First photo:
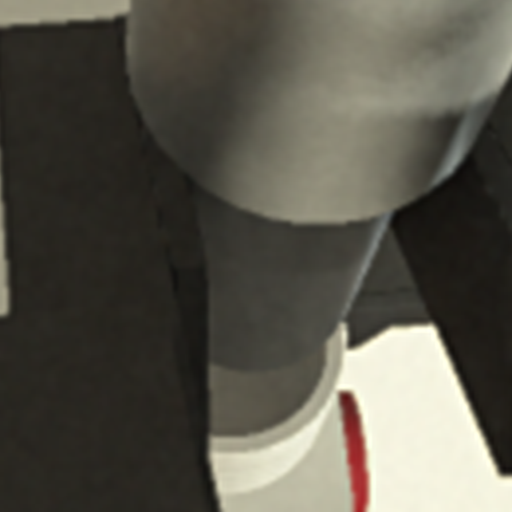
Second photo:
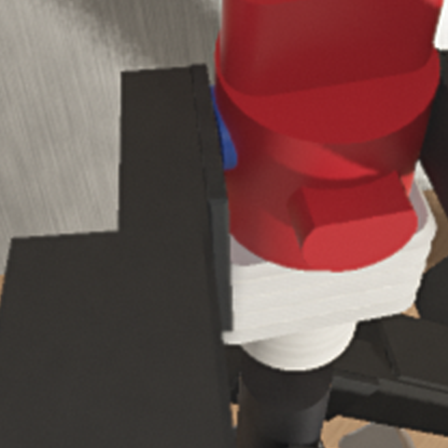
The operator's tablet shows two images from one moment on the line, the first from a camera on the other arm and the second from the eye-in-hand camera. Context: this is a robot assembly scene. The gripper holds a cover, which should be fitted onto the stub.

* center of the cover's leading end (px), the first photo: (226, 338)
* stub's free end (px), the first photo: (248, 270)
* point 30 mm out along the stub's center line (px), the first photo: (222, 363)
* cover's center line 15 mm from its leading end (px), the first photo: (216, 379)
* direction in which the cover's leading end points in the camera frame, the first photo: [-0.03, -0.42, -0.91]
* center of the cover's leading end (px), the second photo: (291, 311)
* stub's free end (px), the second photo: (286, 368)
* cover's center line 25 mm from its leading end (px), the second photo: (301, 237)
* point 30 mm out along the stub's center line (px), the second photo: (296, 290)
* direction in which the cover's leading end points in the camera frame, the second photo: [0.01, 0.65, 0.76]
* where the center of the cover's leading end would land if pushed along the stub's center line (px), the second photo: (283, 368)
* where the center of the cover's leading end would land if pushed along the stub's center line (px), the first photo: (247, 264)

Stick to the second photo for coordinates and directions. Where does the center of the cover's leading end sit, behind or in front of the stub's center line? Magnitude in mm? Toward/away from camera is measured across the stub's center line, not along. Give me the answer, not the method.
0 mm

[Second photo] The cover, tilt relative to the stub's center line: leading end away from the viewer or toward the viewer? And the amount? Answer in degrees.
0°
